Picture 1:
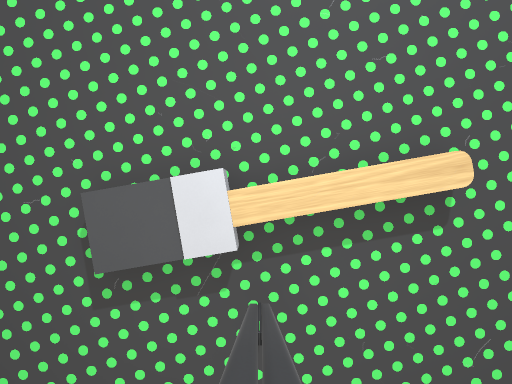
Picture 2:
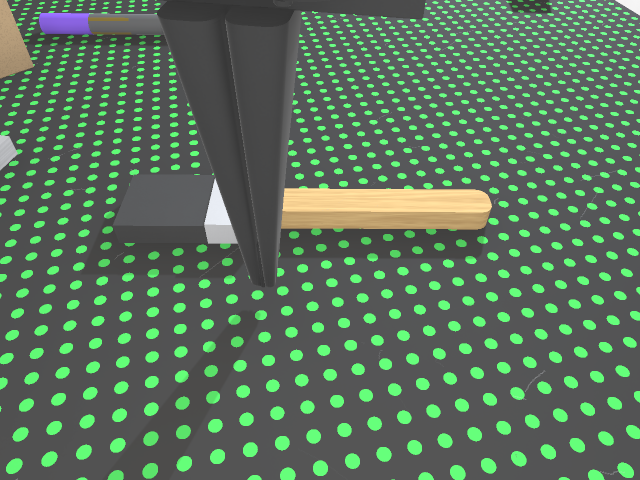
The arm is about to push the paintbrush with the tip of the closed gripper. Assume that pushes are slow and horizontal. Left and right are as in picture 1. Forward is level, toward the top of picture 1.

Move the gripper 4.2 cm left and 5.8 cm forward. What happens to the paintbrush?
It slides, and turns clockwise by about 20° (seen from above).
